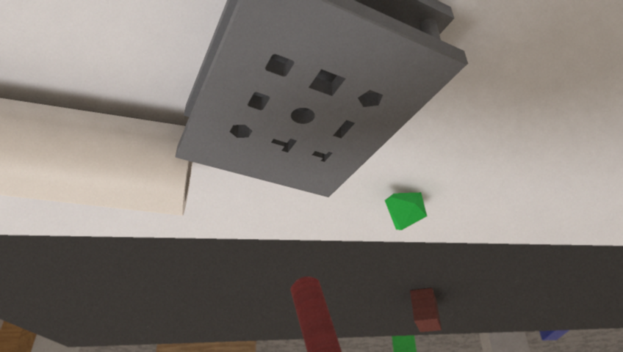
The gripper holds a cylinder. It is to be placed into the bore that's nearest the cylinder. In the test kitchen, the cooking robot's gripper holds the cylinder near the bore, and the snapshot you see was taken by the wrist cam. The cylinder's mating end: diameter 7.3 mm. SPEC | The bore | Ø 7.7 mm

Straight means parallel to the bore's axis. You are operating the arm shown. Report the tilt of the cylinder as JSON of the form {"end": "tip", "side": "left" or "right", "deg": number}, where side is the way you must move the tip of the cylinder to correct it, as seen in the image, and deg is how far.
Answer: {"end": "tip", "side": "right", "deg": 15}
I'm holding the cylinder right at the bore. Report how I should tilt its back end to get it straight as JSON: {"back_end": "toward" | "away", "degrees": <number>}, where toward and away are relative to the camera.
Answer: {"back_end": "away", "degrees": 11}
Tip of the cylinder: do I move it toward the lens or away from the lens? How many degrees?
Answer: Toward the lens, 11°
